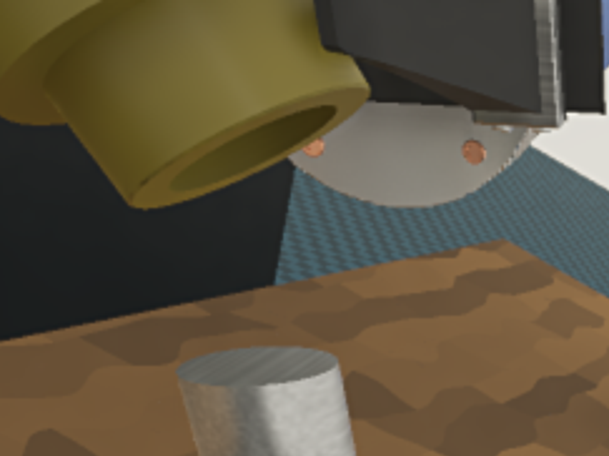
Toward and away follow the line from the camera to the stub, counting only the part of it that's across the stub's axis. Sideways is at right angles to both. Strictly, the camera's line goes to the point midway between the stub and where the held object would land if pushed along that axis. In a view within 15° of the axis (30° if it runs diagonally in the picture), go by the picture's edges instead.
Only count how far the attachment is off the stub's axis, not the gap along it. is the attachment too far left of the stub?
no
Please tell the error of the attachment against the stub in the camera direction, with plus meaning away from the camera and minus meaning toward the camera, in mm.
-8.3 mm
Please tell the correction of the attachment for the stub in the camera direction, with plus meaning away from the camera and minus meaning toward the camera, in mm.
+8.3 mm
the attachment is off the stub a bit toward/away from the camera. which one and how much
toward, 8.3 mm
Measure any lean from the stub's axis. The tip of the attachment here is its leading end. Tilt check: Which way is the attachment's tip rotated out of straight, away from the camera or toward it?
The tip is rotated 15° toward the camera.
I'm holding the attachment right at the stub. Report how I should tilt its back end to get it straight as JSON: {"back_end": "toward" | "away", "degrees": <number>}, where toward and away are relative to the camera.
{"back_end": "toward", "degrees": 15}
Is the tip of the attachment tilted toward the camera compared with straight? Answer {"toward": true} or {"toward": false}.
{"toward": true}
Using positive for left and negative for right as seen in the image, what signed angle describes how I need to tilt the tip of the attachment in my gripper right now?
24°
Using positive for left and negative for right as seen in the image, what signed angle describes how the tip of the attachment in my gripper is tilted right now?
-24°
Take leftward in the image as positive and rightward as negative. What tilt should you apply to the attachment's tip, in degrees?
24°
